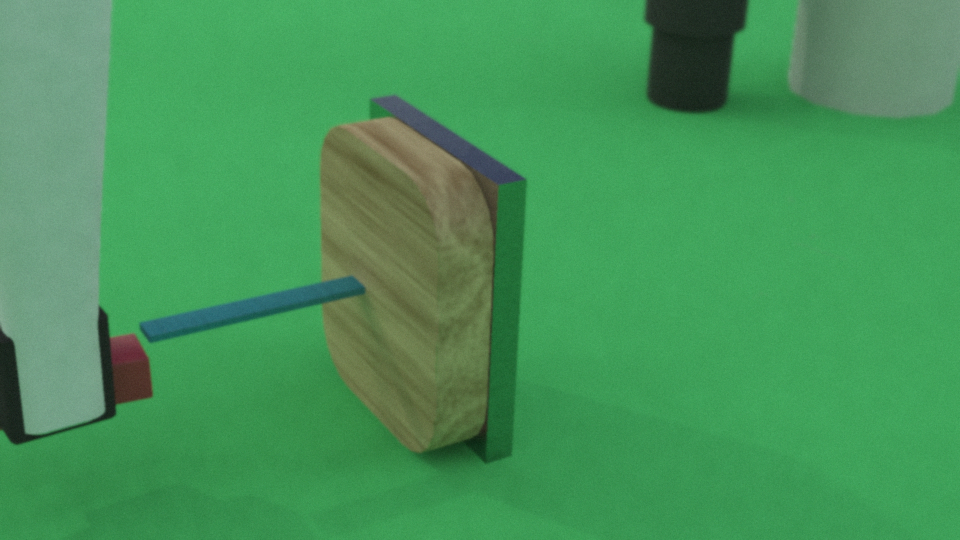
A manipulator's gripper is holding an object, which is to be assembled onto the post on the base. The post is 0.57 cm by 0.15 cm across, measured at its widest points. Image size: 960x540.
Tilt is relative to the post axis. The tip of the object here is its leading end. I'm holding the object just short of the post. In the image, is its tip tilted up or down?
Down

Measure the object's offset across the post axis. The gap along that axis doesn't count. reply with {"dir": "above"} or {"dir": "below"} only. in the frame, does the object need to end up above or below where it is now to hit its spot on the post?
{"dir": "above"}

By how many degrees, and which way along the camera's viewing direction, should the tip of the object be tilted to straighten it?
6° away from the camera
